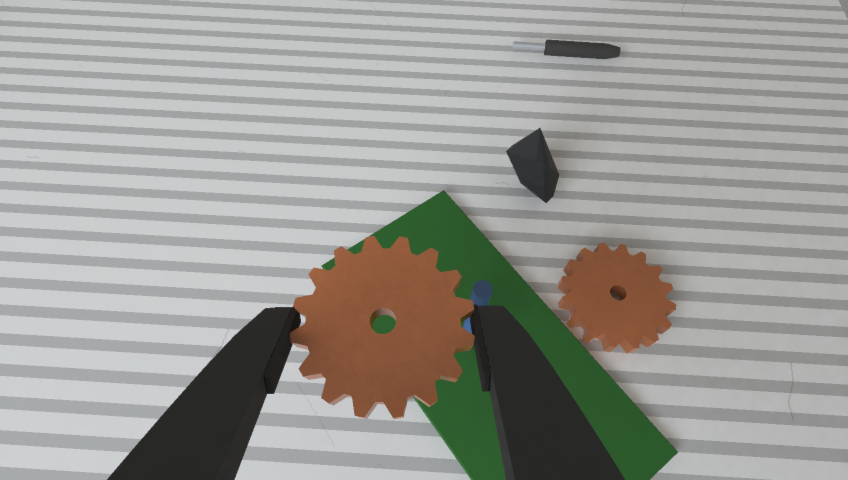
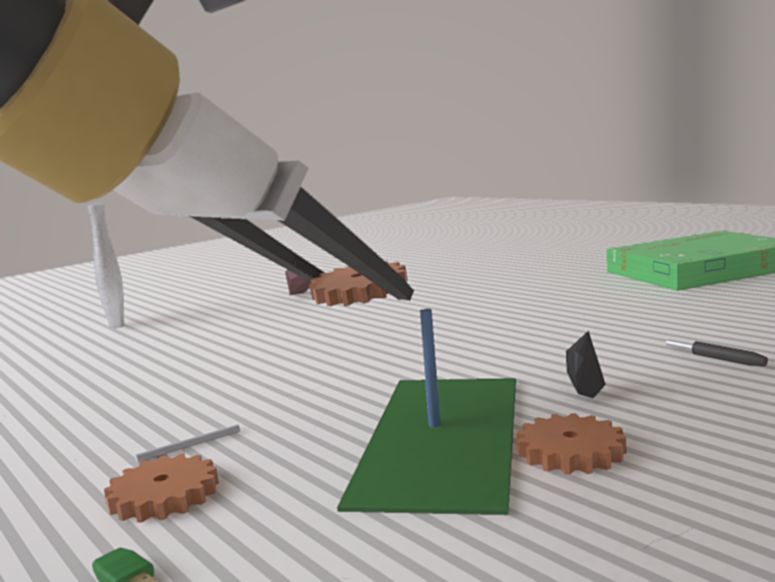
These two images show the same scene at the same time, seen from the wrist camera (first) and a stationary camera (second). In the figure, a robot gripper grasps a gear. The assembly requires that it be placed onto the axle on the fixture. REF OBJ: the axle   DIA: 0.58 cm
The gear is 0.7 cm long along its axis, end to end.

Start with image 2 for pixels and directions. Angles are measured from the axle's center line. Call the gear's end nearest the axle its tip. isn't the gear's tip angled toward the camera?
no
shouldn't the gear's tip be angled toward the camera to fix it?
yes
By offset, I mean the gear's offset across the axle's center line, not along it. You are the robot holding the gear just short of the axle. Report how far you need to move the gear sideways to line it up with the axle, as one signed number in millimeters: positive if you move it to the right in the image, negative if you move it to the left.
+29.9 mm
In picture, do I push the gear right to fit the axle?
Yes
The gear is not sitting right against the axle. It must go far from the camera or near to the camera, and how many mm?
Near to the camera, by 10.7 mm.
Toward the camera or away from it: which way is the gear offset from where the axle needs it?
Away
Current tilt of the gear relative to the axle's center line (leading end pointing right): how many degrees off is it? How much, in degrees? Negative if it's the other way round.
5
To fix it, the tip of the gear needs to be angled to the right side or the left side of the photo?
It needs to be angled to the left side.
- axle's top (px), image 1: (482, 289)
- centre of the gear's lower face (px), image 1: (384, 327)
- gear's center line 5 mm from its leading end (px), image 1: (383, 322)
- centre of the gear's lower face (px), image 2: (360, 289)
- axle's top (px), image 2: (425, 310)
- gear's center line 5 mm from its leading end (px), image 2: (358, 279)
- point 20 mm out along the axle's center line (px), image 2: (422, 267)
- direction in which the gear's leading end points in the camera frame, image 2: [0.17, 0.94, 0.29]
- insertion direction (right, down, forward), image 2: [0.09, 0.97, 0.22]
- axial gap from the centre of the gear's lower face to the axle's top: 10.0 mm
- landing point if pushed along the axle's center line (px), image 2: (362, 310)
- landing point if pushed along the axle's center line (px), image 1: (386, 338)
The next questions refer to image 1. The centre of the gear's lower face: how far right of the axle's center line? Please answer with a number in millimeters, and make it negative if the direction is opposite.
-26.3
